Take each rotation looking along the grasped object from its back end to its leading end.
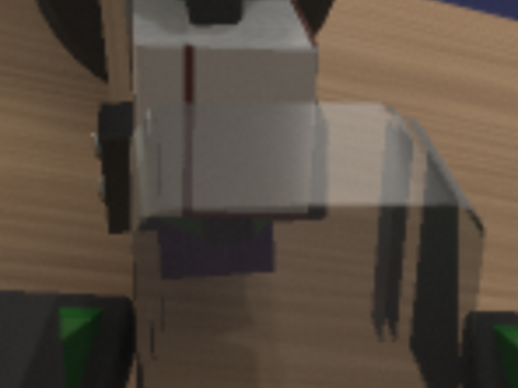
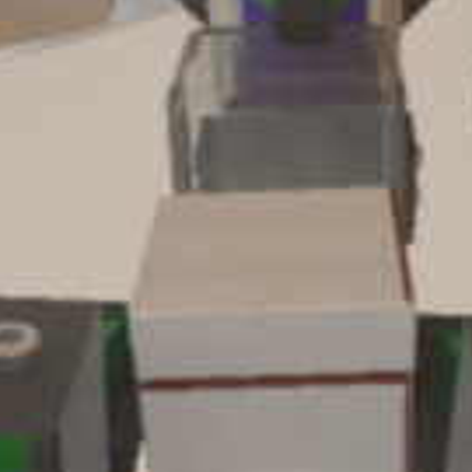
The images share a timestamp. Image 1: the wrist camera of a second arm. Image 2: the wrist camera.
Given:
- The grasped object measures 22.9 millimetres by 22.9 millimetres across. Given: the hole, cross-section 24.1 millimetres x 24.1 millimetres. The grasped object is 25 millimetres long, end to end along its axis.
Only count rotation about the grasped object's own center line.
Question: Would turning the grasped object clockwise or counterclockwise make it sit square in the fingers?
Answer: Clockwise
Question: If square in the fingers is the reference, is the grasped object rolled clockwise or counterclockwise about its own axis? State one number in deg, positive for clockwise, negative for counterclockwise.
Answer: -4.8
